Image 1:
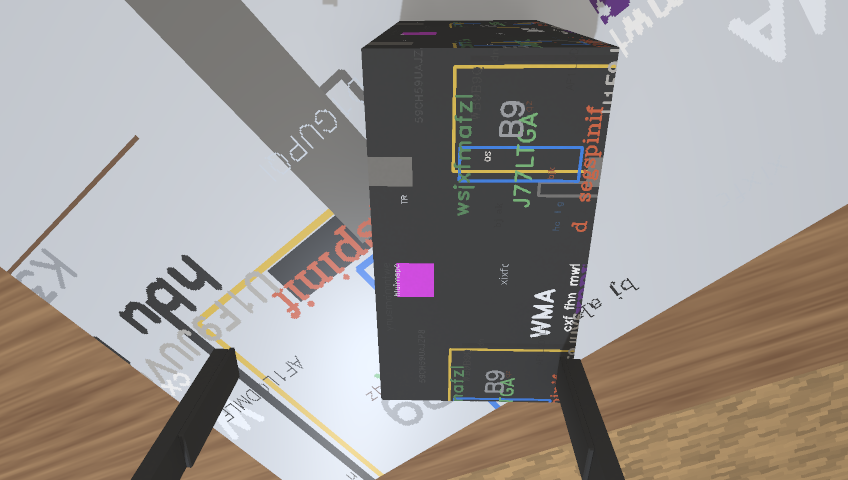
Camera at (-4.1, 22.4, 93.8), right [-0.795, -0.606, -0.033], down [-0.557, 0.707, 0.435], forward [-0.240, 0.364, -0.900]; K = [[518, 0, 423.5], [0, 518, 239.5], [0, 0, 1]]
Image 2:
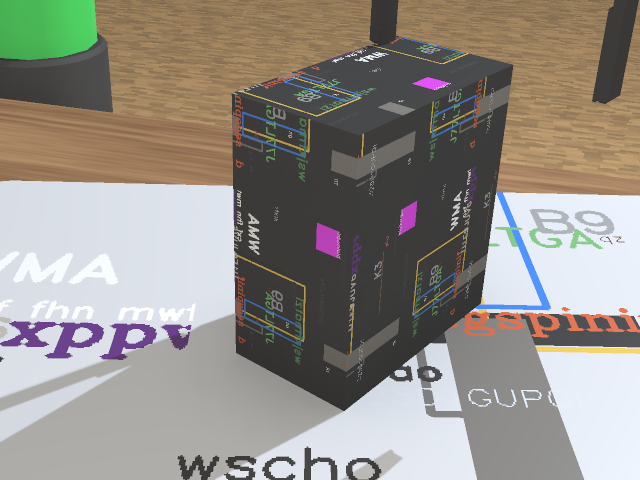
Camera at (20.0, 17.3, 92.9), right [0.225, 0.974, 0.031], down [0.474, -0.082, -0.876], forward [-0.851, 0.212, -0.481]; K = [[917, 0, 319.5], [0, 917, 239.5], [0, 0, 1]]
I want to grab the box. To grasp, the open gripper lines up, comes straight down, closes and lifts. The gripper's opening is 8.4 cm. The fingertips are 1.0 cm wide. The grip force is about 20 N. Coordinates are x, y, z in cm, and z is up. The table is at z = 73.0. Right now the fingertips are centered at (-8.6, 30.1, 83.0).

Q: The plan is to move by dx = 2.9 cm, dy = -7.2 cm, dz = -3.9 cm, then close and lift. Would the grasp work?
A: Yes.

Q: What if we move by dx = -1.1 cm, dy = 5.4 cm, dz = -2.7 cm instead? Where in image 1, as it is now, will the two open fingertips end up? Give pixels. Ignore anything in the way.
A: (218, 421) and (455, 429)

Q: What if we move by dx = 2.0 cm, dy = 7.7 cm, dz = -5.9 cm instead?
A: (157, 360) and (360, 365)
